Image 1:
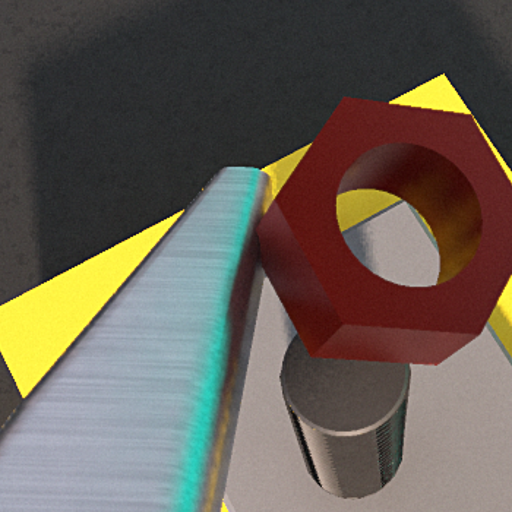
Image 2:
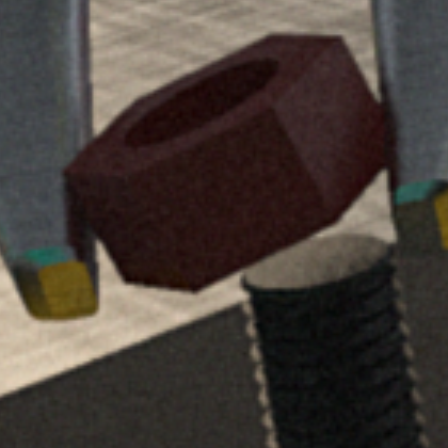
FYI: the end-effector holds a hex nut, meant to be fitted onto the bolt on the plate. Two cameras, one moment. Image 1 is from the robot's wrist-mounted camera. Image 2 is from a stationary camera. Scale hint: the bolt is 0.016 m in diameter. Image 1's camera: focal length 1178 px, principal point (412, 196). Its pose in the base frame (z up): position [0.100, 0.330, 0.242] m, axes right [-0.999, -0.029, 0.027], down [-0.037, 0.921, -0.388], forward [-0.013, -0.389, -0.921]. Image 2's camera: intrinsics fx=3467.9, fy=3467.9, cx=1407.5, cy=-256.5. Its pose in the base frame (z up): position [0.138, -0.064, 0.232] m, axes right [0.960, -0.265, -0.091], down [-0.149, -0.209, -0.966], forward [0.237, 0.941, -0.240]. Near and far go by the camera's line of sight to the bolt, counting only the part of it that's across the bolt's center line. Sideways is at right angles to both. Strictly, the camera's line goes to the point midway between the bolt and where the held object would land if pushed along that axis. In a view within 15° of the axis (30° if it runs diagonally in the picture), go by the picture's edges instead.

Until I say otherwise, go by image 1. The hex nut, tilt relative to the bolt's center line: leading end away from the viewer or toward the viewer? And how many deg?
away, 1°
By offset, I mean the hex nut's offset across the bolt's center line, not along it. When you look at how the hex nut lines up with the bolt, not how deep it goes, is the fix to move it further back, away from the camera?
No
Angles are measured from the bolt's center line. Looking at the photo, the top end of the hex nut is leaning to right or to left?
right
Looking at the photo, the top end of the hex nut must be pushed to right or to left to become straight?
left
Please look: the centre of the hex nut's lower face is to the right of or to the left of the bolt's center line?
right
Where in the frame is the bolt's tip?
(345, 371)
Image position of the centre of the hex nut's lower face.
(373, 254)
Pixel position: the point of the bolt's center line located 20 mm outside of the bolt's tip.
(340, 323)
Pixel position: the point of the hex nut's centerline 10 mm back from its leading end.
(400, 224)
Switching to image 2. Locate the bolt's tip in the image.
(316, 260)
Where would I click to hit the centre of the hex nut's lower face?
(265, 217)
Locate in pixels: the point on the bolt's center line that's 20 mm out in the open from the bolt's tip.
(283, 79)
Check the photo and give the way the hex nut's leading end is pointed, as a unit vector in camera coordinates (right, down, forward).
[0.37, 0.88, 0.31]
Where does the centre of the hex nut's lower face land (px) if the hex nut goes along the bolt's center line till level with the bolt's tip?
(282, 306)
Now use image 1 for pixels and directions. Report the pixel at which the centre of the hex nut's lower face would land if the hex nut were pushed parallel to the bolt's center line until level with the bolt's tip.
(373, 280)
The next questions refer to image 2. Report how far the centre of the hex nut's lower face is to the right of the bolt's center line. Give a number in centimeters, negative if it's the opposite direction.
-0.40
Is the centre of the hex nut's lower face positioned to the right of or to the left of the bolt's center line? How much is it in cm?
left, 0.40 cm
